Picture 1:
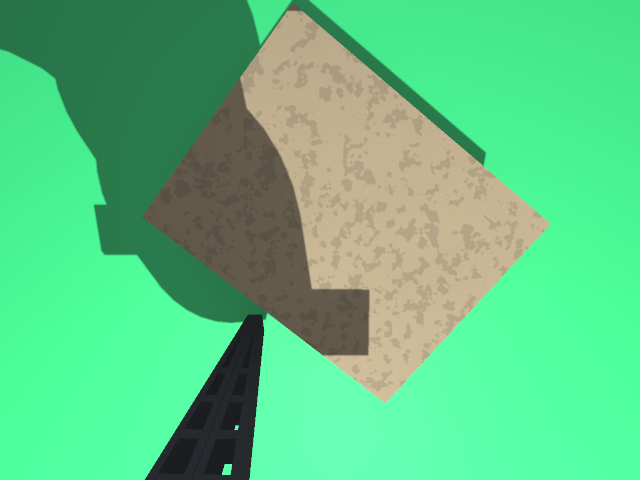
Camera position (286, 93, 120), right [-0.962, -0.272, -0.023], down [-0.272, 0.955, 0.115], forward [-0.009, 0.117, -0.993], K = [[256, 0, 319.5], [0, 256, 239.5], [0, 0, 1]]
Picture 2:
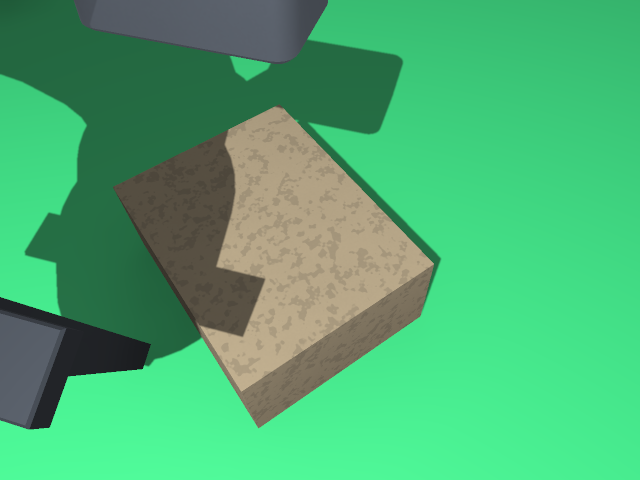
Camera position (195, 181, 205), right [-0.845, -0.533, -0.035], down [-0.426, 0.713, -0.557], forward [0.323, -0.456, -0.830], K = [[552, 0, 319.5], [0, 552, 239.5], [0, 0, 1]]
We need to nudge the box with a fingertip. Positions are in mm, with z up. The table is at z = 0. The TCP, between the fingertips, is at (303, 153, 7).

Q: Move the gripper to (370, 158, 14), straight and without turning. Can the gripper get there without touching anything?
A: Yes

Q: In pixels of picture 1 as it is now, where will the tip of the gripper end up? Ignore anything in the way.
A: (102, 301)

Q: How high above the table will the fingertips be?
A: 14 mm

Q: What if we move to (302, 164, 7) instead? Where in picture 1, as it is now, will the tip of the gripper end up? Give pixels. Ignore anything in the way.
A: (253, 344)

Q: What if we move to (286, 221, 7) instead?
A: (256, 456)
